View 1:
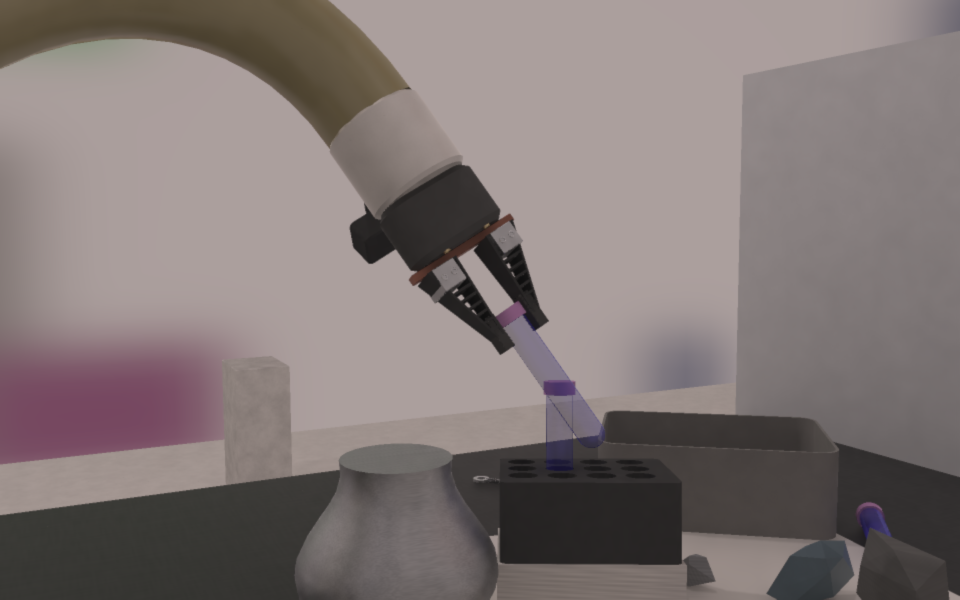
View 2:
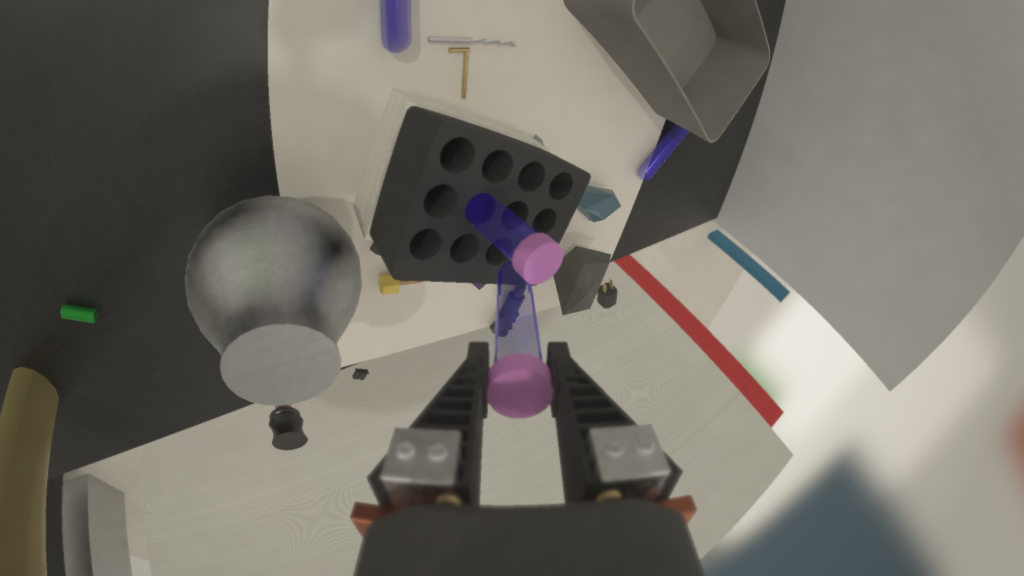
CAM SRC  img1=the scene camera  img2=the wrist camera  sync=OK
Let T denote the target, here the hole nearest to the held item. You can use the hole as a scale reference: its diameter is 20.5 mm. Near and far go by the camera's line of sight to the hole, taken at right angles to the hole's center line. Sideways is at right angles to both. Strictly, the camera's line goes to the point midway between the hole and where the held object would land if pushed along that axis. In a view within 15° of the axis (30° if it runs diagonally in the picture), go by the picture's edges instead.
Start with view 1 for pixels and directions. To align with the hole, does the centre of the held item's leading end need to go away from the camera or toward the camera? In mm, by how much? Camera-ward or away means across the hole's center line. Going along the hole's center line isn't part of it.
2 mm away

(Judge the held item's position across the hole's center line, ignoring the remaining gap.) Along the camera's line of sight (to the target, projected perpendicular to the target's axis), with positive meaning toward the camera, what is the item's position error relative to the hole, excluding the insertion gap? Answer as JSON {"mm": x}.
{"mm": 2}

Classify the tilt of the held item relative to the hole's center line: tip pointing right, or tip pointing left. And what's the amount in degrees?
35 degrees right

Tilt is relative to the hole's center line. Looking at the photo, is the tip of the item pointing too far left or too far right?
It's pointing too far right.
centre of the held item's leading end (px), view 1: x=599, y=445
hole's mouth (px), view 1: x=601, y=475
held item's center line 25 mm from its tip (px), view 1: x=578, y=415
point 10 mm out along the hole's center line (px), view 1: x=601, y=461
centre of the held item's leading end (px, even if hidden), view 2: x=513, y=270
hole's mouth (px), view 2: x=499, y=252
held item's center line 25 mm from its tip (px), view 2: x=514, y=288
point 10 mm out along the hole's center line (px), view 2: x=507, y=260
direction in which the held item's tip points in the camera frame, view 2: [-0.02, -0.42, 0.91]
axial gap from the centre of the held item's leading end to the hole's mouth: 21 mm
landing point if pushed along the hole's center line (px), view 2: x=496, y=254
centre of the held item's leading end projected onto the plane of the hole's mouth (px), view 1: x=599, y=476

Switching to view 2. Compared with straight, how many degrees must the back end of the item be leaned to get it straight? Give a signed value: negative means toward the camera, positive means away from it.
+32°

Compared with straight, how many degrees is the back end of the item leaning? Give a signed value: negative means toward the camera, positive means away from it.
-32°
